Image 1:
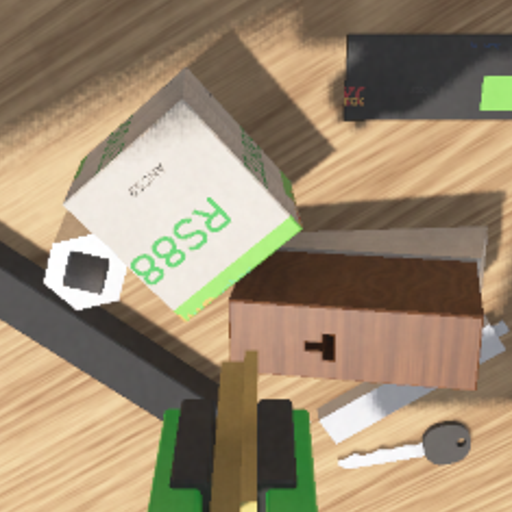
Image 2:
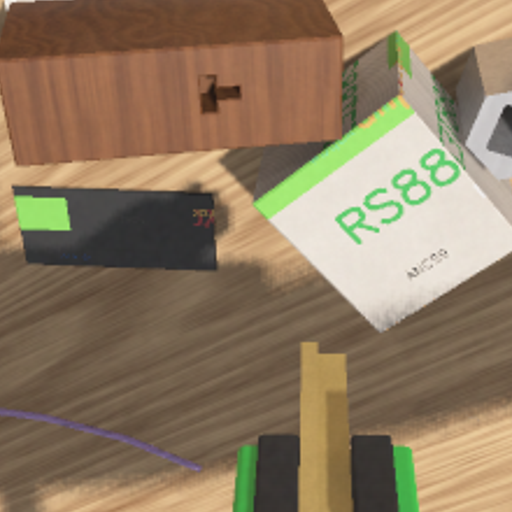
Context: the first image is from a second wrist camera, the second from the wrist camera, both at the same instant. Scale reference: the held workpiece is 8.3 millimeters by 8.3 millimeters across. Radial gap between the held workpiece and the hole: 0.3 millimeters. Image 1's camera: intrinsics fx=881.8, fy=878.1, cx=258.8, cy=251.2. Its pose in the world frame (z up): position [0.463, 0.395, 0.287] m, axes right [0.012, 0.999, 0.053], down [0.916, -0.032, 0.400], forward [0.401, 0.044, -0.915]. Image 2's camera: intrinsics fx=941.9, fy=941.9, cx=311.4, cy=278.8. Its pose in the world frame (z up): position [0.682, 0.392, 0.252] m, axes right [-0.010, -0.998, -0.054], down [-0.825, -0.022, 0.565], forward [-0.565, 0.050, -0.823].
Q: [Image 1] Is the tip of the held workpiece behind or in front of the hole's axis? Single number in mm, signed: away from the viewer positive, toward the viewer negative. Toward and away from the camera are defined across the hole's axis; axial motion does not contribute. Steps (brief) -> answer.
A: Image 1: tip at (239, 365), hole at (319, 347)
Image 2: tip at (323, 358), hole at (220, 94)
Let g be the gap along the axis, d the offset away from image 1's camera, and s the offset to the right in image 1
s ≈ -18.8 mm
In image 1 it looks 8.1 mm out along the axis: 0.5 g + 0.86 d + 0.06 s = 8.1
In image 2 it looks 52.2 mm out along the axis: 0.4 g - 0.86 d - 0.33 s = 52.2
Solving: g = 61.4 mm, d = -24.9 mm
Answer: -24.9

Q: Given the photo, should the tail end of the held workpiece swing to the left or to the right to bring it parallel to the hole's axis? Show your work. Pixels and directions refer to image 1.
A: Tip at (239, 365)
30 mm back along its center line: (236, 444)
If it were straight, that would be at (211, 443)
The difference has a component of 24.5 px to the right
At about 5.04 px/mm, that's 24.5 / 5.04 = 4.9 mm
Its tail end leans asin(4.9 / 30) = 9° that way, so its tip points to the left
Answer: Left
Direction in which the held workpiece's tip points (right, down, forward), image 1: [0.00, -0.40, 0.92]
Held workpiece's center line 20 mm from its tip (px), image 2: (324, 432)
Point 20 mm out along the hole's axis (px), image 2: (229, 132)
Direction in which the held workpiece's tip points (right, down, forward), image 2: [0.00, -0.56, 0.83]
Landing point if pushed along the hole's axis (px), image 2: (279, 201)
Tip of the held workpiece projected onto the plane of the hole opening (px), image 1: (278, 258)

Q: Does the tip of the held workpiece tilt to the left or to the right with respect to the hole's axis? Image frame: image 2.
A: Right

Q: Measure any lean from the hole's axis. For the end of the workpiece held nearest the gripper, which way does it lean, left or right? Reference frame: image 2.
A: left
